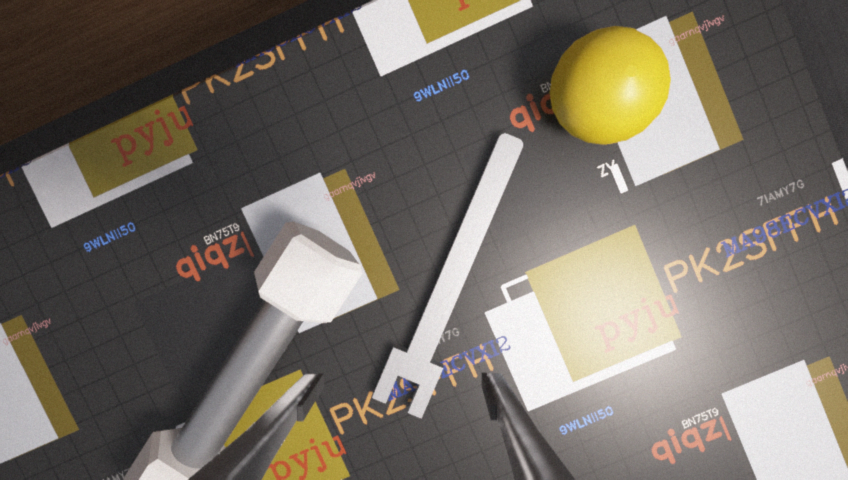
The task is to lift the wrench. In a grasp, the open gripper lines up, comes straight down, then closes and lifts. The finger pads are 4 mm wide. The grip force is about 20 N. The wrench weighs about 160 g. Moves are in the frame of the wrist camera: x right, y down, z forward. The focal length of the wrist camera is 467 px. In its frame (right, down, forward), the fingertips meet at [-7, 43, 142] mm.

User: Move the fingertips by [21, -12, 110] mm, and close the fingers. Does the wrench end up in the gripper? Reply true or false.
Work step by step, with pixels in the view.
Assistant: Open fingertips: [406, 296] and [495, 295]
Their height above the table: 16 mm
Way in: clear.
Between the pads: nothing. They close 8 mm short of it.
Answer: false

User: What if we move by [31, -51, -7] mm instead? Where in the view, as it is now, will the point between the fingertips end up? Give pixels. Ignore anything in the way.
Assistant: [507, 209]

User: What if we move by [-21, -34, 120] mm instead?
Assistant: [375, 255]
